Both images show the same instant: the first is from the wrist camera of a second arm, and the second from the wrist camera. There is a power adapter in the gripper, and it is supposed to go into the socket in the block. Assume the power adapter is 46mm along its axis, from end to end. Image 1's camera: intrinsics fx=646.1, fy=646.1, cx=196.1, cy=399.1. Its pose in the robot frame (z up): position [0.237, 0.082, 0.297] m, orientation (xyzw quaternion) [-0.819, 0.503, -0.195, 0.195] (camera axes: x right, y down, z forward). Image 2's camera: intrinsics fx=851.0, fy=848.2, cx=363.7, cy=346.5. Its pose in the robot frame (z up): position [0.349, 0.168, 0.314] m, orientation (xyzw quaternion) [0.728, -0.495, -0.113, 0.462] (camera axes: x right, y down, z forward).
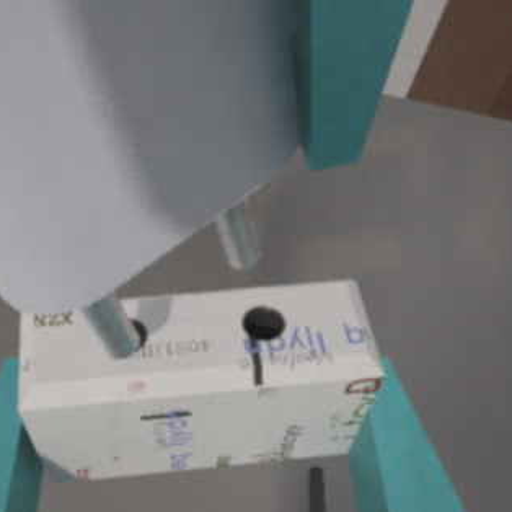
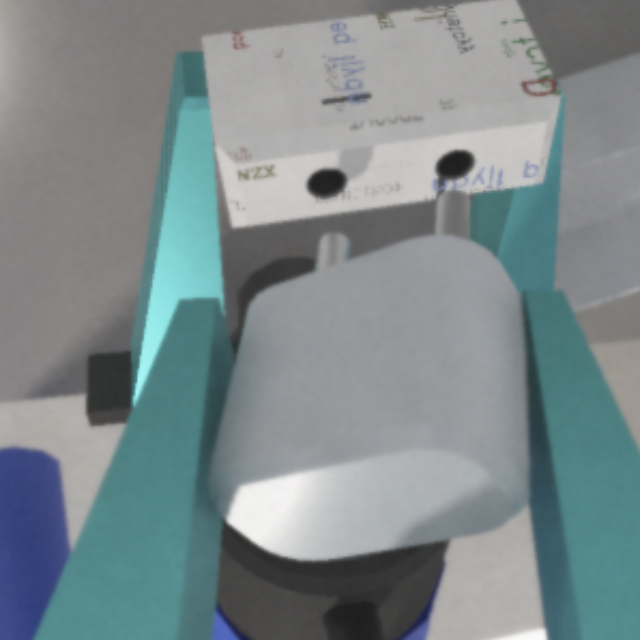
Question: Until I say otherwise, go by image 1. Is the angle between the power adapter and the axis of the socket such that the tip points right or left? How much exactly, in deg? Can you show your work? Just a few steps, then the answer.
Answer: Tip at (185, 302)
30 mm back along its center line: (88, 79)
If it were straight, that would be at (183, 77)
The difference has a component of 96.5 px left
At about 11.61 px/mm, that's 96.5 / 11.61 = 8.3 mm
Its rear end leans asin(8.3 / 30) = 16° that way, so its tip points right
Final answer: 16 degrees right
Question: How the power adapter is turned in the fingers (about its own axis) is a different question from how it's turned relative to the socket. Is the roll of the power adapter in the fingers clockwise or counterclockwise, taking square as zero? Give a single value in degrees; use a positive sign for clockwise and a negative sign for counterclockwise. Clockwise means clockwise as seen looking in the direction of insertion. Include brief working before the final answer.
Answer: Across its tip, its midline runs from (110, 356) to (258, 249)
Square in the fingers, that would run from (99, 326) to (276, 277)
So it's rolled about 28° counterclockwise
Final answer: -28
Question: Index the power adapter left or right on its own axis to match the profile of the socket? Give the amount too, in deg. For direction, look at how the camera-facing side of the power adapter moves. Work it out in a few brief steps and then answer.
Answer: Across its tip, its midline runs from (110, 356) to (258, 249)
Matched to the socket, that would run from (99, 326) to (276, 277)
So it's rolled about 28° right
Final answer: 28 degrees left
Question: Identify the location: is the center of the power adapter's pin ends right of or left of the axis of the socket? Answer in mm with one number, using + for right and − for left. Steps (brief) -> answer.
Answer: Tip at (185, 302), socket at (195, 329)
Gap along the axis ≈ 7.8 mm
Pushed straight in, it lands at (186, 338)
Its miss has a component of 8.9 px left
Scale that way ≈ 7.36 px/mm
Offset = 8.9 / 7.36 = 1.2 mm
Final answer: -1.2
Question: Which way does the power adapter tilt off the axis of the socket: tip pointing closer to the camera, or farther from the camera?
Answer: Closer
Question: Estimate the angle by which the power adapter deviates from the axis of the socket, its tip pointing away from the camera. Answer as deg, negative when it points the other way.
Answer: -3
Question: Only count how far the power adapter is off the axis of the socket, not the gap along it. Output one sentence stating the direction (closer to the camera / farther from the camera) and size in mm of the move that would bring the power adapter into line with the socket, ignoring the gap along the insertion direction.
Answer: Move it 1.6 mm farther from the camera.
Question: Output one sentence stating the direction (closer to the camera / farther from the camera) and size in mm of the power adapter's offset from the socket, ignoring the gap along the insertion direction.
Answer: The power adapter is 1.6 mm closer to the camera.
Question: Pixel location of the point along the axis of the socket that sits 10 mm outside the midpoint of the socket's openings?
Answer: (195, 280)
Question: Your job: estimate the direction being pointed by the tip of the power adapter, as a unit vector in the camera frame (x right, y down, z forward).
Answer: [0.27, 0.53, 0.80]
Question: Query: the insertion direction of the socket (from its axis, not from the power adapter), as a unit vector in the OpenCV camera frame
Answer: [-0.01, 0.51, 0.86]
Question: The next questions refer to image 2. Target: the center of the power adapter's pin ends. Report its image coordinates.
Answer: (392, 221)
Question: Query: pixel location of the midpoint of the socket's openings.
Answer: (391, 174)
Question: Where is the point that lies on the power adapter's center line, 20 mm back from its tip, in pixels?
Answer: (380, 328)
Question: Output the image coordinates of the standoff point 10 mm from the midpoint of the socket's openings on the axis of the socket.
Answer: (405, 224)
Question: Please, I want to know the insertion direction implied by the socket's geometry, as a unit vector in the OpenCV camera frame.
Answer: [-0.18, -0.81, 0.56]
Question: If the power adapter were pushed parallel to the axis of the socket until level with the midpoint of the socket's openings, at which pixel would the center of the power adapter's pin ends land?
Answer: (382, 182)
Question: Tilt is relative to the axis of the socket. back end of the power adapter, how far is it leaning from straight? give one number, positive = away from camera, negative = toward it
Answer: -8°
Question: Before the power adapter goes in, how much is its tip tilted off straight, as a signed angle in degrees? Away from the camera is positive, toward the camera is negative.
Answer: +8°
